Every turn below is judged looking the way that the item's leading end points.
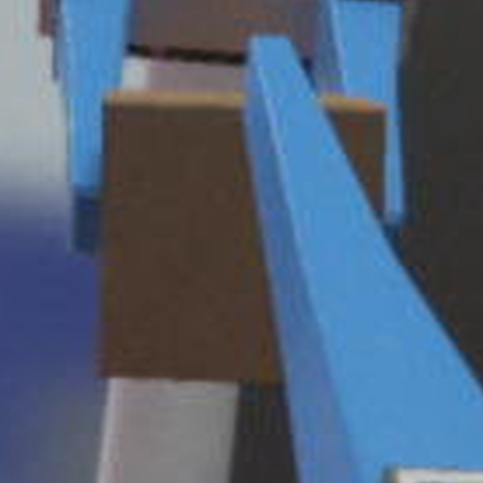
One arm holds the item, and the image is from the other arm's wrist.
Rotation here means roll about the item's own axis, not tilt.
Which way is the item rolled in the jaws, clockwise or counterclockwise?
clockwise
